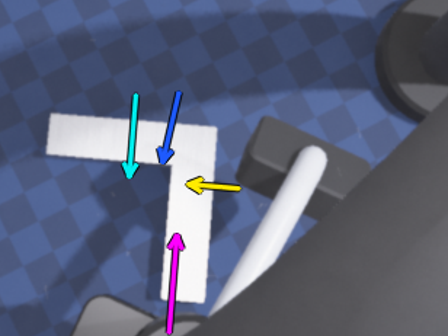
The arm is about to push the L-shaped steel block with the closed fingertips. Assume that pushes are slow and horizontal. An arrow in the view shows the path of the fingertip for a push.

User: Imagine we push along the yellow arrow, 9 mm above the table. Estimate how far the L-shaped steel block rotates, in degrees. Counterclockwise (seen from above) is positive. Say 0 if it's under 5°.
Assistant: 0
